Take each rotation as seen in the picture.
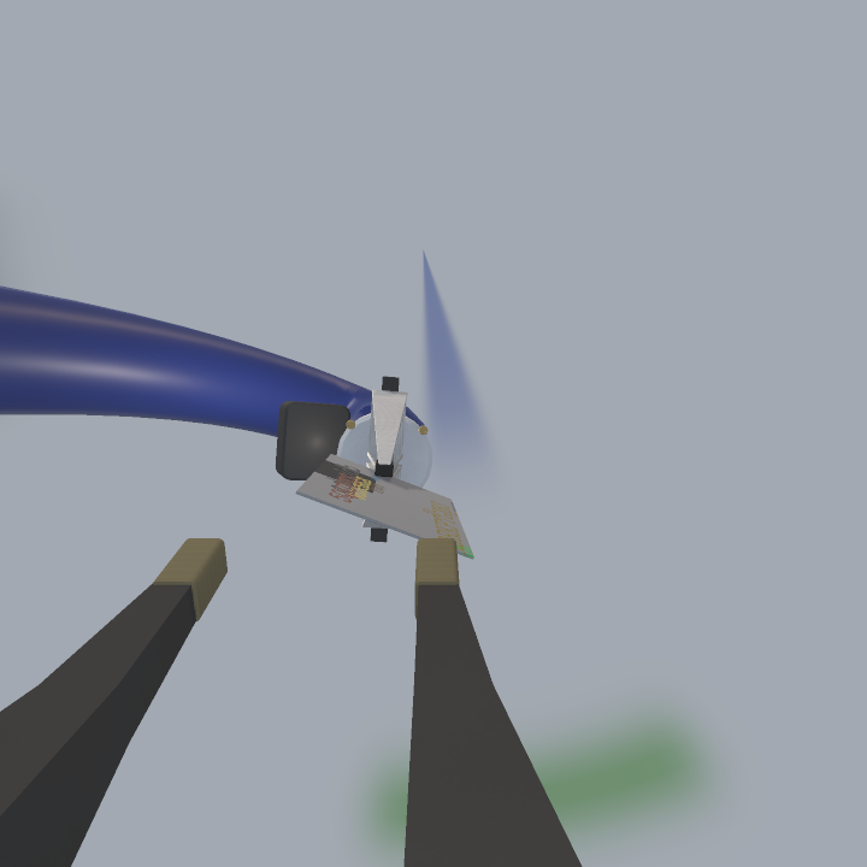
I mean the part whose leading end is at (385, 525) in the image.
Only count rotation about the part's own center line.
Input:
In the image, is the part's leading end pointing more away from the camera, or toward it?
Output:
Toward
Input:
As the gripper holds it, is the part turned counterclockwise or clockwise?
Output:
Clockwise
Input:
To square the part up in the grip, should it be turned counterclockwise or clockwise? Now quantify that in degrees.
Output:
Counterclockwise, 17°
